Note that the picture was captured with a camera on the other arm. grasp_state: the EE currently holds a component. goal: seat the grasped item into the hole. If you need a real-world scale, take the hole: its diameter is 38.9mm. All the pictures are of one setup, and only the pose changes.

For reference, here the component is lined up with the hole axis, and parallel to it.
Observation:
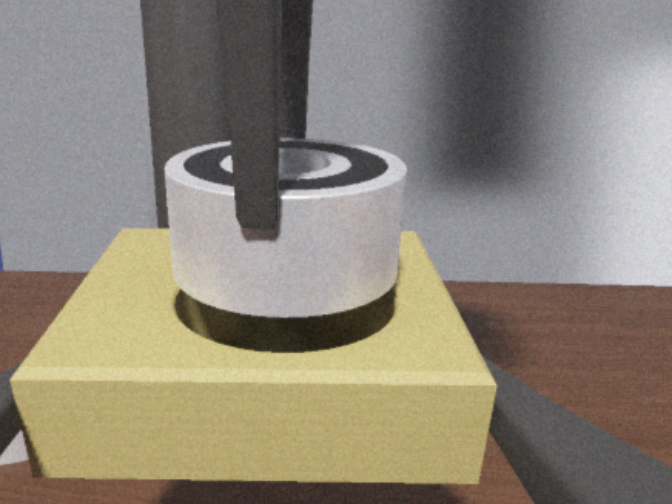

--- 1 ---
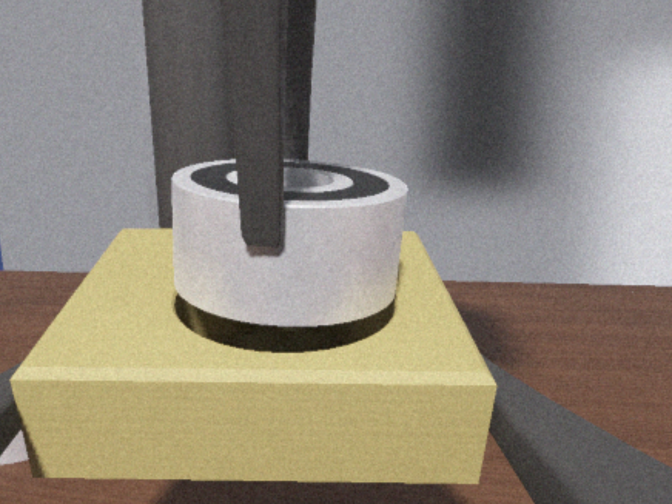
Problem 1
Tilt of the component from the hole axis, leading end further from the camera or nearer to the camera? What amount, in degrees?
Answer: 4.0 deg nearer
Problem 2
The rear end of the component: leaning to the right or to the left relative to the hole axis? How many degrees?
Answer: 2.3 deg right
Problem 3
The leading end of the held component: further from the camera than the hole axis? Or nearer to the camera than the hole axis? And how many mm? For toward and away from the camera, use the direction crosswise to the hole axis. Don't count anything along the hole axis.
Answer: 0 mm
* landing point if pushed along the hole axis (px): (284, 295)
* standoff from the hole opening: 3 mm

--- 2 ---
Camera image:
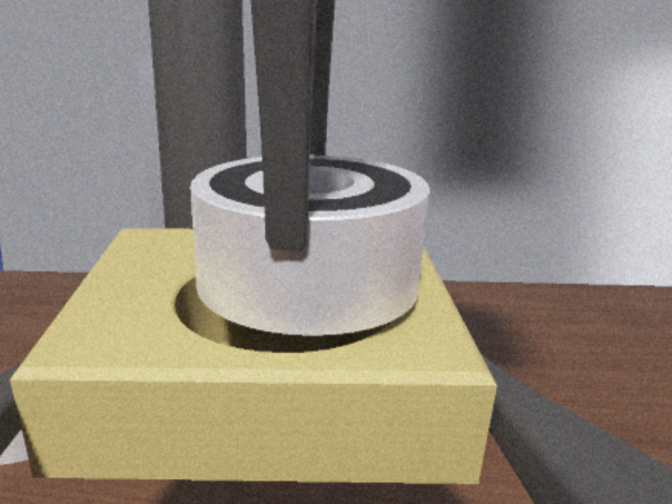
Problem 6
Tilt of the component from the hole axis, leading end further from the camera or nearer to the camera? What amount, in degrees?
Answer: 0.3 deg nearer
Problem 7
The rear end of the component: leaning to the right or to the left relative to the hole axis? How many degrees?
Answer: 0.1 deg right
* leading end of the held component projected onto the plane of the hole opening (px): (306, 295)
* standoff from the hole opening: 3 mm

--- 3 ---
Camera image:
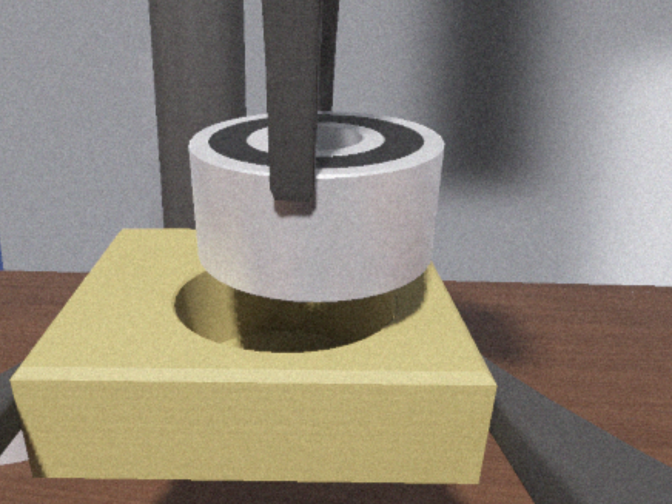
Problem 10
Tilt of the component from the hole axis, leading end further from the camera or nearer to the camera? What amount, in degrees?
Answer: 2.7 deg further
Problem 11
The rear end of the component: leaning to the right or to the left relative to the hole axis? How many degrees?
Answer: 1.0 deg left
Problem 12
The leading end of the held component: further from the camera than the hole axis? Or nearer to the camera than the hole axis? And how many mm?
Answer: 2 mm nearer
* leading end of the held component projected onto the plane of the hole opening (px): (312, 301)
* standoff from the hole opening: 10 mm

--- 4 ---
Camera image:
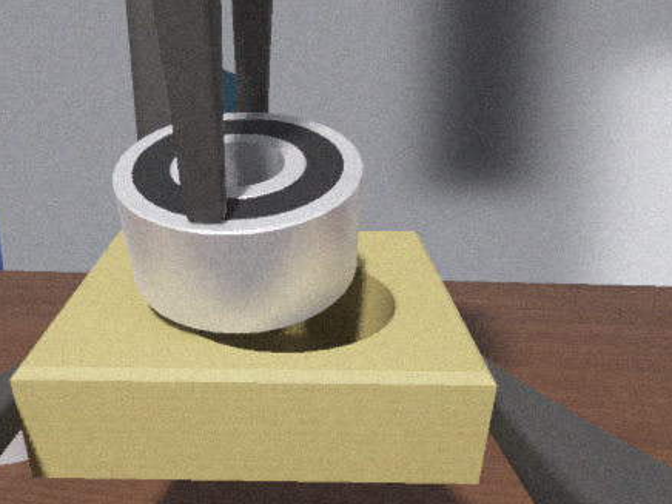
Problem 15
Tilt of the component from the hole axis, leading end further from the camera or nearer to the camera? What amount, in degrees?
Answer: 14.0 deg further
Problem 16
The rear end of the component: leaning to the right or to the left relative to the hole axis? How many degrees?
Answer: 1.9 deg left
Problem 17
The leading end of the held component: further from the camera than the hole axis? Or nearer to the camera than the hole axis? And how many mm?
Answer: 1 mm further
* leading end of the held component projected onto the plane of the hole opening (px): (246, 293)
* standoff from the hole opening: 7 mm

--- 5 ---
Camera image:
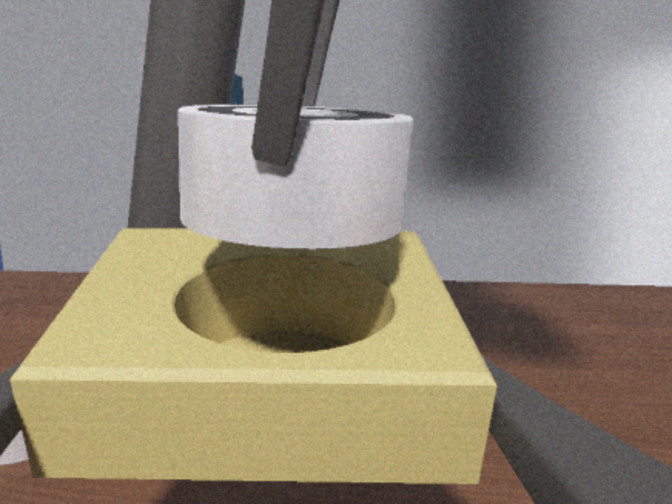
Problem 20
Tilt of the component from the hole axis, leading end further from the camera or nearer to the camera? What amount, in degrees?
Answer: 5.8 deg nearer
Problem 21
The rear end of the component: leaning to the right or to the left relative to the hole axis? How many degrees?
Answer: 1.7 deg right
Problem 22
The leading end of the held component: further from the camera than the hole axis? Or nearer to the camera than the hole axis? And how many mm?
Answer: 5 mm further
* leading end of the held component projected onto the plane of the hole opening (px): (290, 283)
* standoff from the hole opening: 12 mm
